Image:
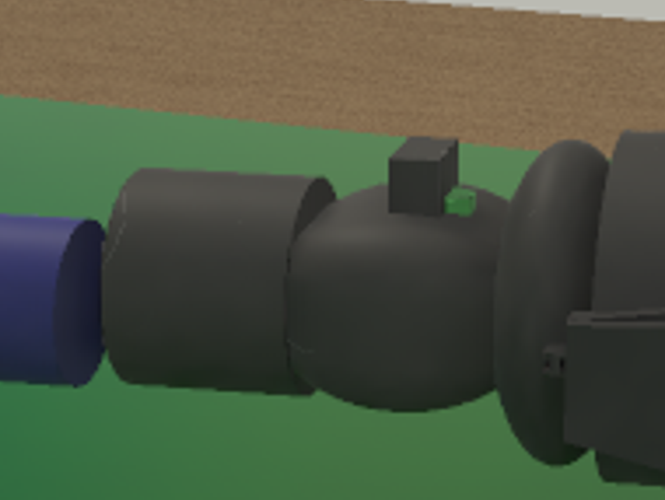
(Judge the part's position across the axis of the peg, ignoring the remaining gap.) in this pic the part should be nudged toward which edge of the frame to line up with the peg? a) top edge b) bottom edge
b

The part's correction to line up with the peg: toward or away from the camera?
Toward

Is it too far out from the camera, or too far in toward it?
Too far out from the camera, 6 mm.
